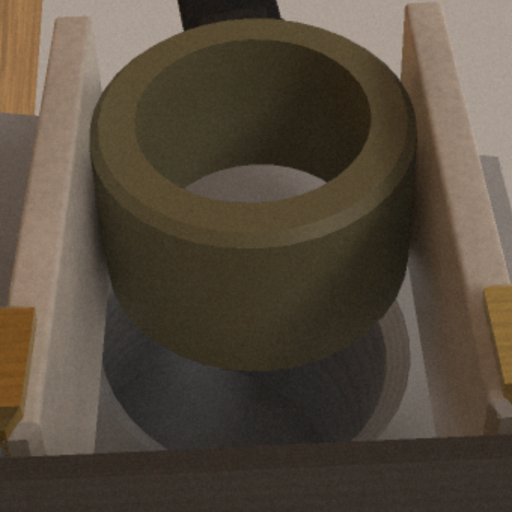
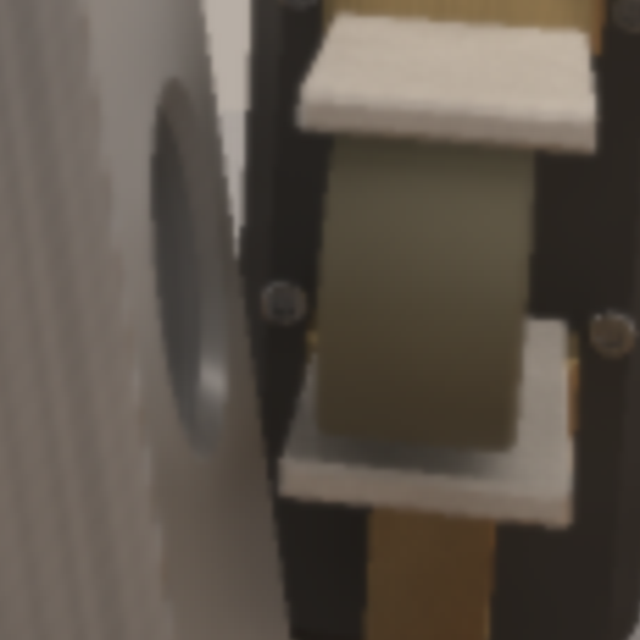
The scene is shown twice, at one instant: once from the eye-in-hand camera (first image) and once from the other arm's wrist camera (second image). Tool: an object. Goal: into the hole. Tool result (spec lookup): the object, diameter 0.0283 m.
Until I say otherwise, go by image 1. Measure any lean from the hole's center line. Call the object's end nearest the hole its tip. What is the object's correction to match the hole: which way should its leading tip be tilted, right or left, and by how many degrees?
Left, 10 degrees

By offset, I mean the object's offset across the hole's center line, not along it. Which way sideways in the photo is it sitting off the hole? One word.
left

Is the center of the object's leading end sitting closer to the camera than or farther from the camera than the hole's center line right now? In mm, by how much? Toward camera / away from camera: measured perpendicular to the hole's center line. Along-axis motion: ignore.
0 mm
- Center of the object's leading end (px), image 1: [257, 242]
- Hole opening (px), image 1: [247, 327]
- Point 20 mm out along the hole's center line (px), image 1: [280, 190]
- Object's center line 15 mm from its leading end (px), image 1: [253, 126]
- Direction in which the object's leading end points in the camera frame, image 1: [0.02, 0.81, 0.59]
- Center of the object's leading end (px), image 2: [333, 265]
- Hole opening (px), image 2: [191, 266]
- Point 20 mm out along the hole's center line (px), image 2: [420, 246]
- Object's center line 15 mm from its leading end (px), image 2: [509, 281]
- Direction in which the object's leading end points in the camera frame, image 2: [-0.99, -0.06, 0.16]
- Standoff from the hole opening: 12 mm
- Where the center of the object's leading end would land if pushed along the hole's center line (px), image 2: [191, 277]
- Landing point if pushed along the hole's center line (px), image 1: [238, 323]
